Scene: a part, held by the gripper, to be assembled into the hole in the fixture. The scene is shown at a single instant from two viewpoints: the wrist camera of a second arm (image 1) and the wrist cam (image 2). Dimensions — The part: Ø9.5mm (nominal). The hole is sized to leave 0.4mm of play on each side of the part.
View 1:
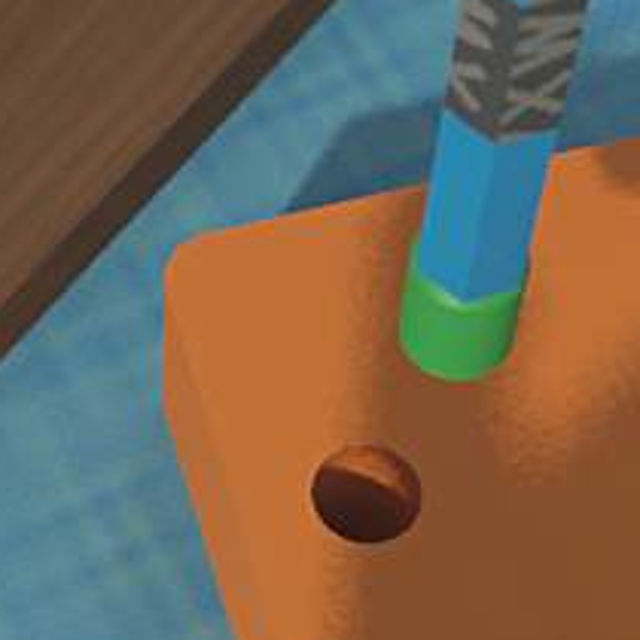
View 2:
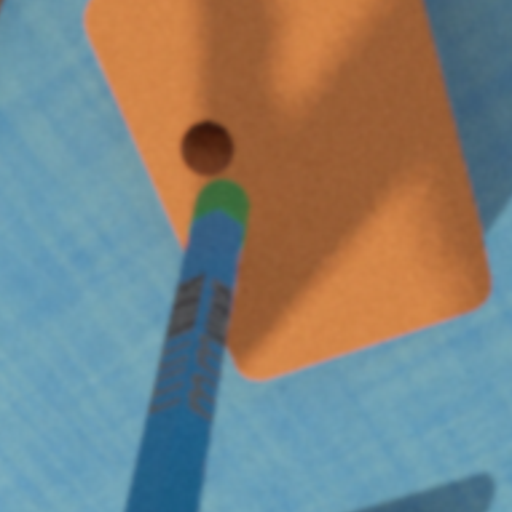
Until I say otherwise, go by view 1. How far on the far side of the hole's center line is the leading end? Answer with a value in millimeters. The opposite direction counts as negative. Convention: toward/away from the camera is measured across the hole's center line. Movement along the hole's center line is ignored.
1.6
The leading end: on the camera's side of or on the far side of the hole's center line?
Far side
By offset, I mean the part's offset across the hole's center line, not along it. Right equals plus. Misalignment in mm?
5.0 mm
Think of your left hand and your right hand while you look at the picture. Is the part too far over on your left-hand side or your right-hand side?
It's too far over on the right-hand side.
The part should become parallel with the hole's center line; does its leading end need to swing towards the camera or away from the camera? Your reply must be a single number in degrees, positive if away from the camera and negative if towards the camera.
0
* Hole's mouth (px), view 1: (366, 493)
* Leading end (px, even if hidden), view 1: (455, 336)
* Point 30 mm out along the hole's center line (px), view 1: (395, 326)
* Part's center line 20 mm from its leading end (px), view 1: (482, 202)
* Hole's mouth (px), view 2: (206, 148)
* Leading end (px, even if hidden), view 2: (222, 204)
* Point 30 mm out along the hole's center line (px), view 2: (191, 217)
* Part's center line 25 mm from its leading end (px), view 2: (209, 273)
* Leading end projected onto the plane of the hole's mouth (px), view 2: (234, 142)
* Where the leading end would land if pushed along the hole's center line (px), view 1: (423, 488)
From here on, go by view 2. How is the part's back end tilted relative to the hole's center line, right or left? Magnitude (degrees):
0°
